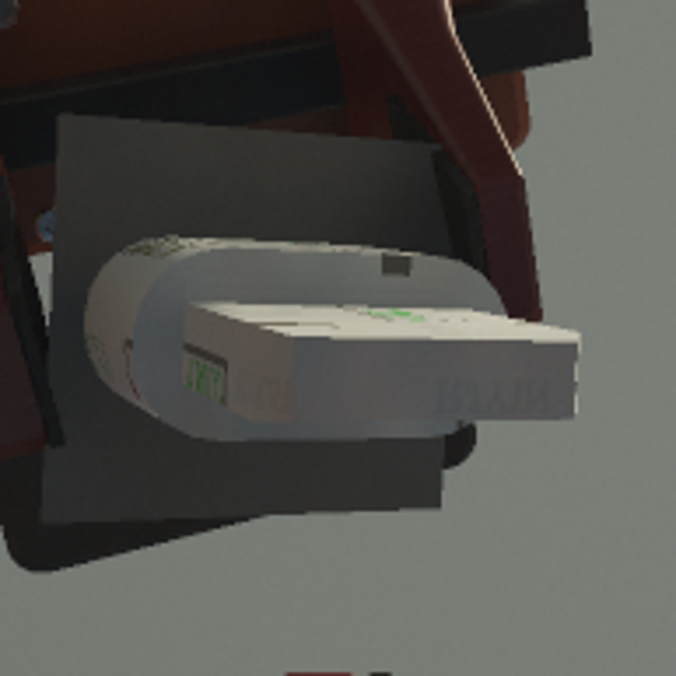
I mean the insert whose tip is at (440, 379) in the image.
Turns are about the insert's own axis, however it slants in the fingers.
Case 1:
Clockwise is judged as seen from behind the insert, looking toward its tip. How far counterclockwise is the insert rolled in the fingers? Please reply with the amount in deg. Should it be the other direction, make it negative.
16
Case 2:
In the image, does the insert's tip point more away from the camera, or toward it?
toward
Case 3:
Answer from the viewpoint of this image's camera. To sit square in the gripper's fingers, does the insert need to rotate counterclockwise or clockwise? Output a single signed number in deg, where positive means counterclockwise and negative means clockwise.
16
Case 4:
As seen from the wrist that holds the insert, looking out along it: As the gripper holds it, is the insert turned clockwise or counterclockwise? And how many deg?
16° counterclockwise
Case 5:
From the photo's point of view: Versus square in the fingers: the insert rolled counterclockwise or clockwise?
clockwise
